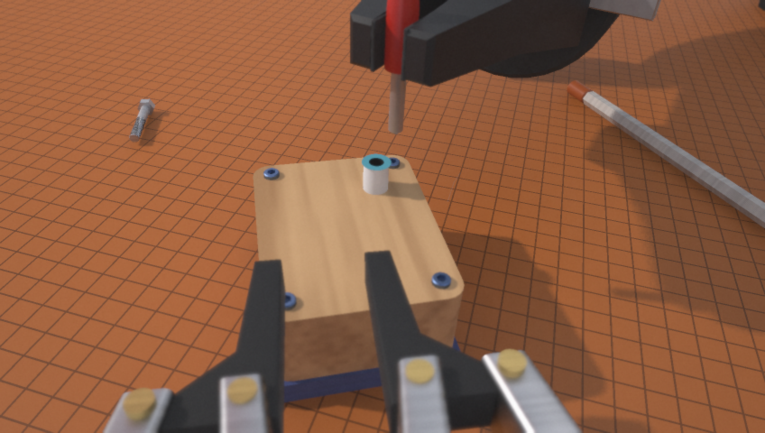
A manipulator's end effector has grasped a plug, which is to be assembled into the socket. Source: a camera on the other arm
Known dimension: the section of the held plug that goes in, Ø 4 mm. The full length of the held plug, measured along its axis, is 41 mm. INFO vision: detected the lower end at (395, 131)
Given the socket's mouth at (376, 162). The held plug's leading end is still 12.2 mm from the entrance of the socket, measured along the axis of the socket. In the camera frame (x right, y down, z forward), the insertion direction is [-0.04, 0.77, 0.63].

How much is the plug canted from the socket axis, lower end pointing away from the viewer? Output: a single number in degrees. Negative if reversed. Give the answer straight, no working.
0
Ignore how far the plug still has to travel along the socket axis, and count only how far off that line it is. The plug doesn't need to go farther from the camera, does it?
Yes, it does.
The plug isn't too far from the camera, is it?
No, it isn't.
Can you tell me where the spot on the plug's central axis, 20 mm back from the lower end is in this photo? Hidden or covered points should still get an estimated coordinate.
(399, 60)
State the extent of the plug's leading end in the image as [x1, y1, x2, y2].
[390, 128, 400, 133]
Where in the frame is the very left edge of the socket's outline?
(368, 161)
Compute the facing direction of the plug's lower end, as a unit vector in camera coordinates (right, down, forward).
[-0.04, 0.77, 0.63]
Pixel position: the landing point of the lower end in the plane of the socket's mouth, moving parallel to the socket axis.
(393, 168)
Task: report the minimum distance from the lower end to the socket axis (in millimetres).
5.7
